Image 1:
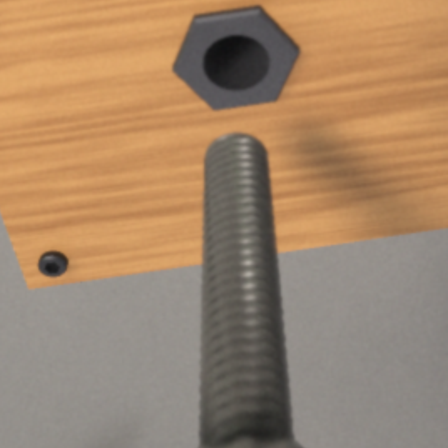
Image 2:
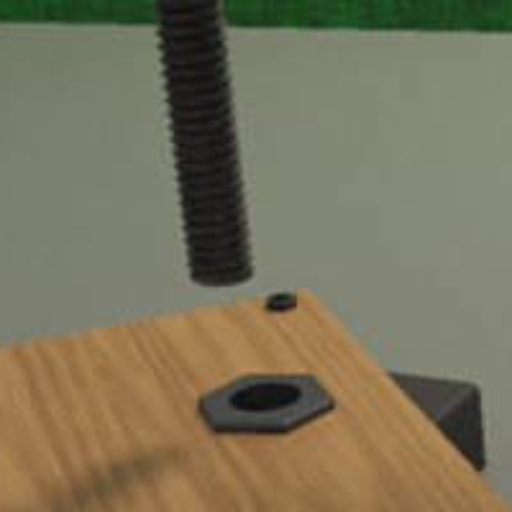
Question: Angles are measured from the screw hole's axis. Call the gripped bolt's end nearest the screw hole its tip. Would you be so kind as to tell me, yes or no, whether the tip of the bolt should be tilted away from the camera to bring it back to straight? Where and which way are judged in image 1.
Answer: No
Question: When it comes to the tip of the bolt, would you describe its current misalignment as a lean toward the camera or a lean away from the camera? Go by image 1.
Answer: Away
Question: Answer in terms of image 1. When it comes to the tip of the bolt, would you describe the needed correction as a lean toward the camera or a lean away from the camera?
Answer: Toward
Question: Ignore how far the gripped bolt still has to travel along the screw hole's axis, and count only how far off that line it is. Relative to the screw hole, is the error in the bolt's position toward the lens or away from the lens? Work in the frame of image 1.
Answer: Away from the lens
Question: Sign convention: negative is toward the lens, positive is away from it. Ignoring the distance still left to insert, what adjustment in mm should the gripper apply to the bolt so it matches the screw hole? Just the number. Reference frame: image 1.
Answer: -2.8
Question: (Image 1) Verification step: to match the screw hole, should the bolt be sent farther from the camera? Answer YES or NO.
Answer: NO
